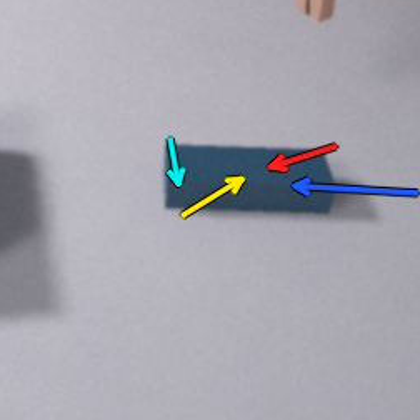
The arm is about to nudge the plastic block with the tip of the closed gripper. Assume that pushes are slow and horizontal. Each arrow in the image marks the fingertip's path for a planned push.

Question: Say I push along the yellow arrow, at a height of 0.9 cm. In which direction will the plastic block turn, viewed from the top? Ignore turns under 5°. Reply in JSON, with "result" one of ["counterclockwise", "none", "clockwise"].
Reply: {"result": "clockwise"}
